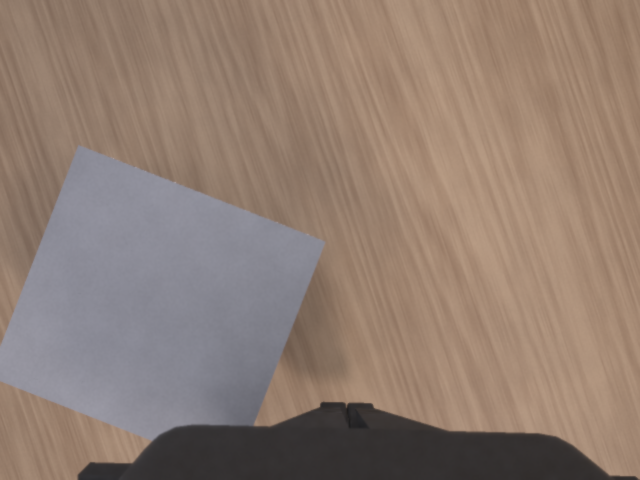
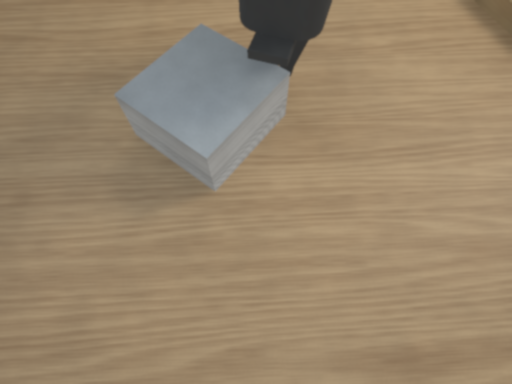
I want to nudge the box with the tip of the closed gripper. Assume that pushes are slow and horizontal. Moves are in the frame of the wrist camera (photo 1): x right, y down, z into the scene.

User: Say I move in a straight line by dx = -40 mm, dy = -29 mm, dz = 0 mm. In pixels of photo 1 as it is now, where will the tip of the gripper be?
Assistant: (230, 330)

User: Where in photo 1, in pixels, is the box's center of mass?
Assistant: (179, 299)

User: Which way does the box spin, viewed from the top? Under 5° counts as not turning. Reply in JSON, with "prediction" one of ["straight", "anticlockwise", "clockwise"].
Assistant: {"prediction": "straight"}

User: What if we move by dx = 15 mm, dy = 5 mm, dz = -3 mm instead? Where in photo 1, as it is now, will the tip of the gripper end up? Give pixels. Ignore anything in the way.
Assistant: (390, 431)

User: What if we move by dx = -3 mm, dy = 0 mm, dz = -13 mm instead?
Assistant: (339, 428)

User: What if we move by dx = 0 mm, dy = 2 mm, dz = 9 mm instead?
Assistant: (345, 407)
